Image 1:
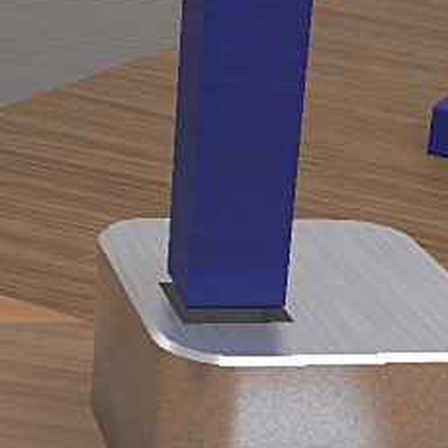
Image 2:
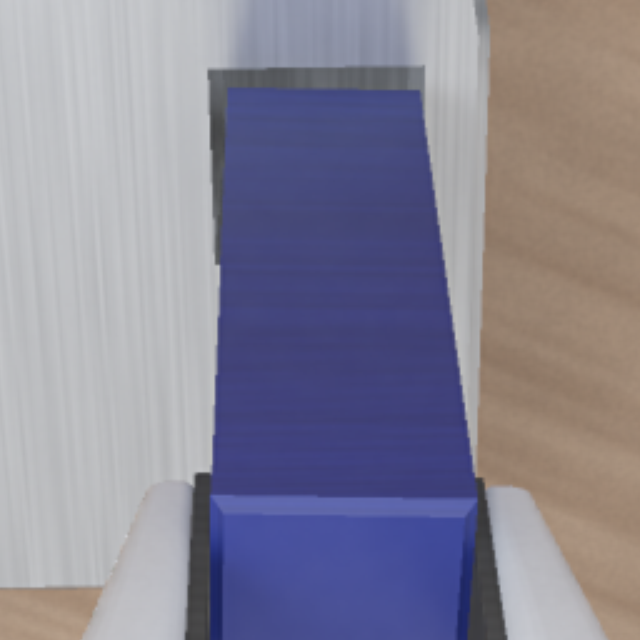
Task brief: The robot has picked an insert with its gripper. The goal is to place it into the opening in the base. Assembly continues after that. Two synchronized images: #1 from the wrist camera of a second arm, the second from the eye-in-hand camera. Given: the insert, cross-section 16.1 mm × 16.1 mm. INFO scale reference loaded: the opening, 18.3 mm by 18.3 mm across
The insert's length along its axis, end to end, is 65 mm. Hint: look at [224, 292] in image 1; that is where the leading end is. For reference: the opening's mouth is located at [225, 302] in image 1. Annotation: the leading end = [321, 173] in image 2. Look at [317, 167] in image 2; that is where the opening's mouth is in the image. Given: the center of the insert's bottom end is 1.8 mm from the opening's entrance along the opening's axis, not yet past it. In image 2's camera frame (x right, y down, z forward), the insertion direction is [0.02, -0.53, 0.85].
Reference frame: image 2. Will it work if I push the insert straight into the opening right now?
No. Roll the insert 2° counterclockwise, as seen from its tail end. Then push it straight in.
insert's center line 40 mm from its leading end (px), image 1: [242, 47]
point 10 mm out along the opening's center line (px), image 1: [230, 244]
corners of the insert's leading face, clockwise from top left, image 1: [172, 277], [257, 277], [278, 308], [189, 309]
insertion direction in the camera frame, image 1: [-0.13, 0.90, 0.41]
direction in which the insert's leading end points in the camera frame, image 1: [-0.12, 0.90, 0.41]
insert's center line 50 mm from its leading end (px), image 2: [334, 482]
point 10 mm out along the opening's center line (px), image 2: [318, 217]
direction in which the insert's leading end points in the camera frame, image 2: [0.01, -0.53, 0.85]
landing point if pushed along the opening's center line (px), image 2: [320, 164]
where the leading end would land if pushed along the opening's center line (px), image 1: [223, 302]
